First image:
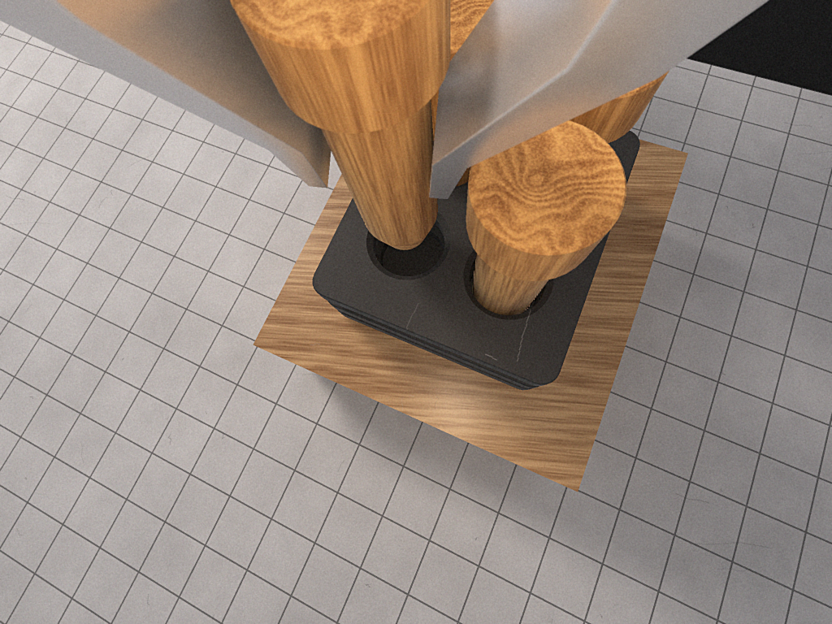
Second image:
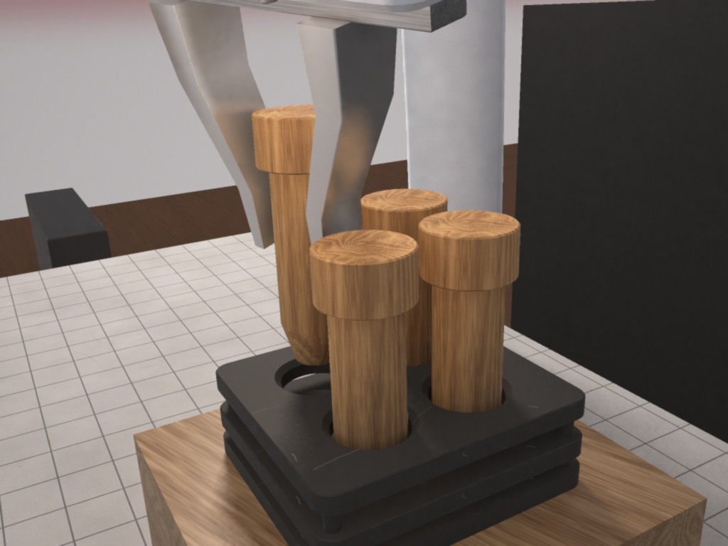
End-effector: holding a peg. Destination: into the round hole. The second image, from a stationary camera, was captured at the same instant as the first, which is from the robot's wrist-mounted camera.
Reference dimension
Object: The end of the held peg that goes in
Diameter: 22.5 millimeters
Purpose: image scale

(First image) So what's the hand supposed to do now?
It's lined up and straight, so slide it straight in.
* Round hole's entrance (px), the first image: [408, 239]
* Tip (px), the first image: [405, 229]
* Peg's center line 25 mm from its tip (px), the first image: [394, 188]
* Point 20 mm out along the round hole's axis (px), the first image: [400, 211]
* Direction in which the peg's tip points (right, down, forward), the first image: [0.08, 0.24, 0.97]
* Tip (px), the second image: [316, 355]
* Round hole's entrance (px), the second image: [317, 373]
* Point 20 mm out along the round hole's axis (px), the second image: [313, 320]
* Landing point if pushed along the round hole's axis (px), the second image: [317, 372]
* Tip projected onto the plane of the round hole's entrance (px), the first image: [407, 238]
